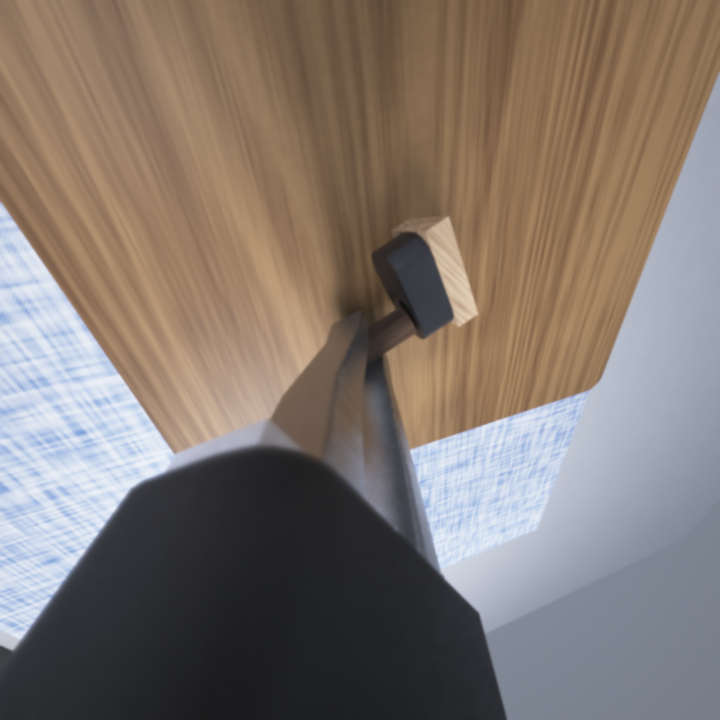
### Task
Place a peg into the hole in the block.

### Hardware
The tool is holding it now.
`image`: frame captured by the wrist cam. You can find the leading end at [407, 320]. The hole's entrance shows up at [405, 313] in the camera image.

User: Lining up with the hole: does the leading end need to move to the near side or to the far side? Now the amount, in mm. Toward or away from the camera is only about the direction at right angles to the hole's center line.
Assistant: Hard to tell from this view: probably between 7.0 mm to the near side and 3.0 mm to the far side. A closer look or another angle would help.
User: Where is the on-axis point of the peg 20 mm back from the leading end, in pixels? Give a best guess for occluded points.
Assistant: [377, 339]
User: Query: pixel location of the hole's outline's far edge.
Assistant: [402, 316]
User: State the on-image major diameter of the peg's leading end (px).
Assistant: 31 px
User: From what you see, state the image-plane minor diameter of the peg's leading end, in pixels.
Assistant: 5 px
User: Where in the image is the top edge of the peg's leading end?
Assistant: [399, 306]
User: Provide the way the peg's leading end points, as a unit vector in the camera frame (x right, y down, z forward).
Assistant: [0.83, -0.54, -0.11]
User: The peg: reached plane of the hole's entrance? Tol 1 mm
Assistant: yes
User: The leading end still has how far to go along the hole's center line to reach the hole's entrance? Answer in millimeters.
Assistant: 0.9 mm
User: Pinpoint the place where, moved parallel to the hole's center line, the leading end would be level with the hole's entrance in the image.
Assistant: [409, 319]
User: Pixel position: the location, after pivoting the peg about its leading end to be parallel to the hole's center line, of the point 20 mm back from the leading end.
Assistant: [378, 339]
